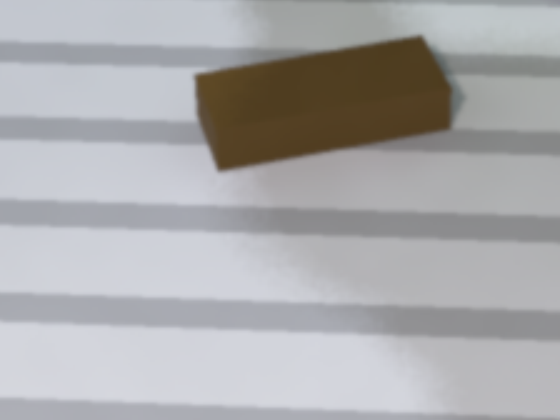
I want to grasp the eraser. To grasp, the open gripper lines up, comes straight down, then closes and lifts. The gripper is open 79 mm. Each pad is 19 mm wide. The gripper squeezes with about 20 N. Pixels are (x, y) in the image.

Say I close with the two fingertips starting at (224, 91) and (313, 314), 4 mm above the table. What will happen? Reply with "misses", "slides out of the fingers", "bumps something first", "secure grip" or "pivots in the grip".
secure grip
